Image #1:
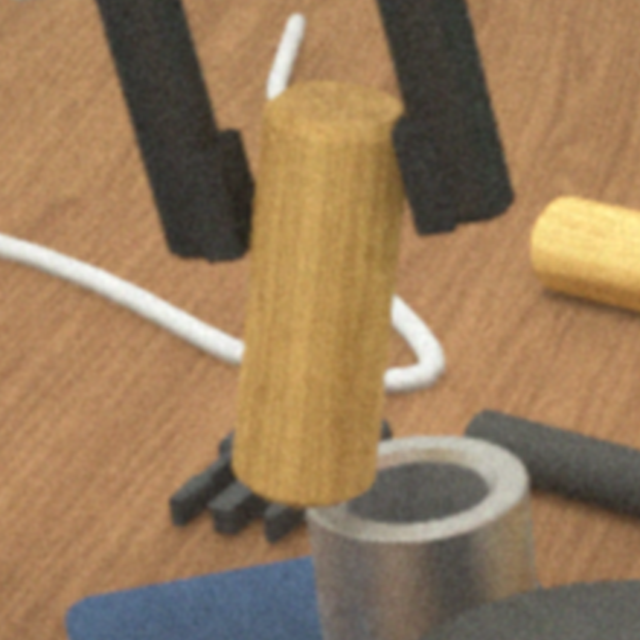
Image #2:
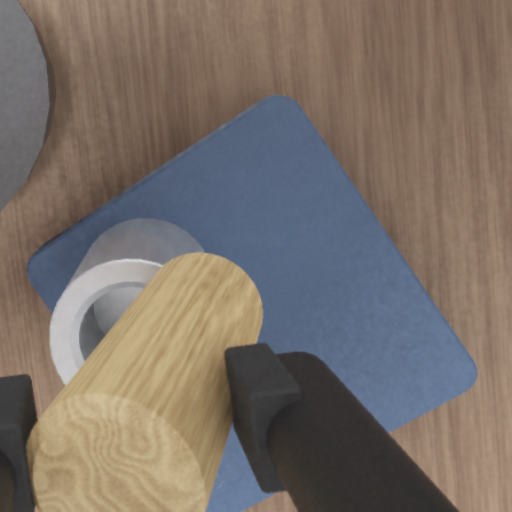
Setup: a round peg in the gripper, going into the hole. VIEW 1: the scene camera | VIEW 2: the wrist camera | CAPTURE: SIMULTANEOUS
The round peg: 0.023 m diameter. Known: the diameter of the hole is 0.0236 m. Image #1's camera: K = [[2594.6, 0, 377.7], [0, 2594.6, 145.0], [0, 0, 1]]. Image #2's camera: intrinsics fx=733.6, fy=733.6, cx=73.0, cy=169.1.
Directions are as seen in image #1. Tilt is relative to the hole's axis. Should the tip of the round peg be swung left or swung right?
It should be swung right.
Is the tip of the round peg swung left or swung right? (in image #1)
It's swung left.
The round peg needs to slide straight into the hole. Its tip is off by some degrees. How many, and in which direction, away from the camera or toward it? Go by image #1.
2.4 degrees, away from the camera.
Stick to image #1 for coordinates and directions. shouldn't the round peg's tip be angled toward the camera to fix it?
yes
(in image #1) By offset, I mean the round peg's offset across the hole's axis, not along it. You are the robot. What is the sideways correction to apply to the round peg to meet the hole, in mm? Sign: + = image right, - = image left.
+18.0 mm
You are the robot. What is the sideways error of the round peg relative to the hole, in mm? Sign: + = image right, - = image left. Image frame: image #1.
-18.0 mm
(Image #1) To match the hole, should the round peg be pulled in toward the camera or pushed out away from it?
Pushed out
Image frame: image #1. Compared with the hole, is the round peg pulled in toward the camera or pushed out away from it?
Pulled in
